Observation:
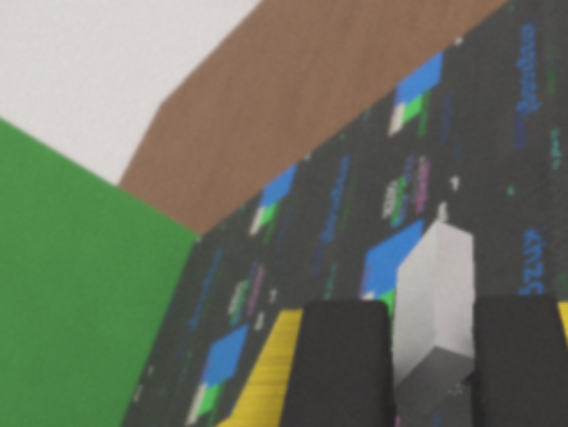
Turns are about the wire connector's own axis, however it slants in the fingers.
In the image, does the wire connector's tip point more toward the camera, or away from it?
away
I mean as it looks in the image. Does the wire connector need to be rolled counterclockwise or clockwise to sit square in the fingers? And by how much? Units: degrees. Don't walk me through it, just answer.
counterclockwise, 30.2°
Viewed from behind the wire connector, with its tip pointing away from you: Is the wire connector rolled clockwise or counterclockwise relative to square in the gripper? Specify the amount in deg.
clockwise, 30.2°
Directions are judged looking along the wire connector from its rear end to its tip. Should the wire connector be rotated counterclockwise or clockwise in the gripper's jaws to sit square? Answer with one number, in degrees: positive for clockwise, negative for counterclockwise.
-30.2
